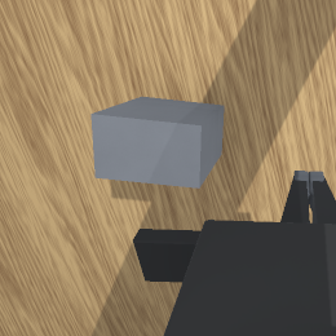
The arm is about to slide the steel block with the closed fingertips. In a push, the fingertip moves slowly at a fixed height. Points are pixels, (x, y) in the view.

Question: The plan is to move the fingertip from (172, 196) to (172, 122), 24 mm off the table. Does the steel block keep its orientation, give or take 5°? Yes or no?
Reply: Yes
